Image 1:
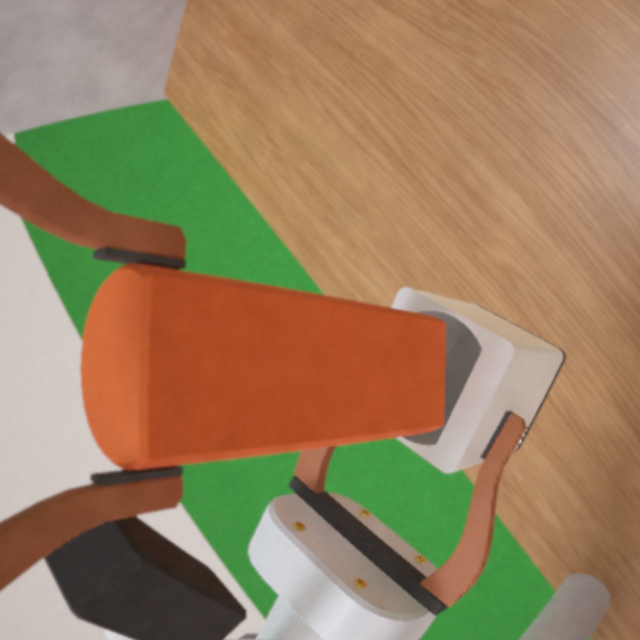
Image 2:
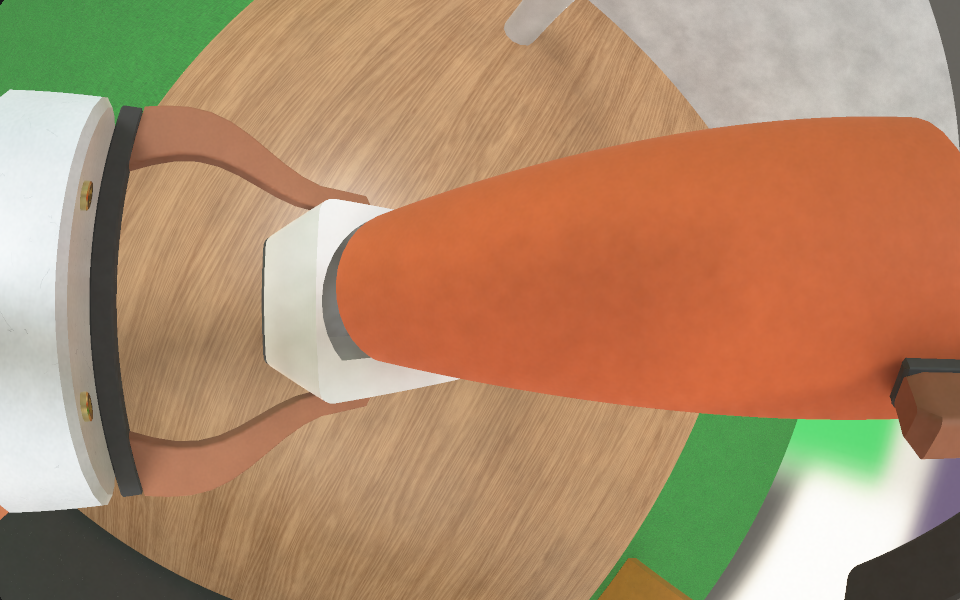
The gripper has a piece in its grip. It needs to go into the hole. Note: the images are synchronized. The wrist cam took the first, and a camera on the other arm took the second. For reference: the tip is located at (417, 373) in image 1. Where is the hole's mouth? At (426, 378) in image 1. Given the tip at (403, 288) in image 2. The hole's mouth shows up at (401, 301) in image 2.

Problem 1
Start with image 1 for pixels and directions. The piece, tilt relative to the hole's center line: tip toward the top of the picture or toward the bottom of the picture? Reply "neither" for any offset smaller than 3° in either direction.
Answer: neither

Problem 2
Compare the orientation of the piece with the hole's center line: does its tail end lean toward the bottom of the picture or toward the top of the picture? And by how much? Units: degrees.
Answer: up, 0.5°

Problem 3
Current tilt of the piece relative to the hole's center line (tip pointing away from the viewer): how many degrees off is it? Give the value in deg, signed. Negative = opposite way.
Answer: -0.4

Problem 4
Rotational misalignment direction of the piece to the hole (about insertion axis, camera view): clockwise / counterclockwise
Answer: counterclockwise

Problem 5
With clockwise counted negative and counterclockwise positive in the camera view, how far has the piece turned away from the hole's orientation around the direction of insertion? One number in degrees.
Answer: +27.3°

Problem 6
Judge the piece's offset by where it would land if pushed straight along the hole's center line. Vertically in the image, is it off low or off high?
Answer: High

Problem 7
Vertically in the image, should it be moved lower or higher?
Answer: Lower

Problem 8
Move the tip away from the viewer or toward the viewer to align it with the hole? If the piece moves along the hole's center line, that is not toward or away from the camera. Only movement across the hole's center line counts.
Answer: toward
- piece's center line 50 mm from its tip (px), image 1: (313, 371)
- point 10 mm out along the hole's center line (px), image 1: (410, 378)
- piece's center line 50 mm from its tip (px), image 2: (585, 278)
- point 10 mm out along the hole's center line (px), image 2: (425, 301)
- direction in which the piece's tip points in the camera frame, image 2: [-0.75, 0.01, 0.66]
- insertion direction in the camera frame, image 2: [-0.75, 0.00, 0.66]
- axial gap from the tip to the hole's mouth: 1.1 mm
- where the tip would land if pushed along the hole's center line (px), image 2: (401, 288)
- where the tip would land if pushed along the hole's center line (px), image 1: (419, 373)

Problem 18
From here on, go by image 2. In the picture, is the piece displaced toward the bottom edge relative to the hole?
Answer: No

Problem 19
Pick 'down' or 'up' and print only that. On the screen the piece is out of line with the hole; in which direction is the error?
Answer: up
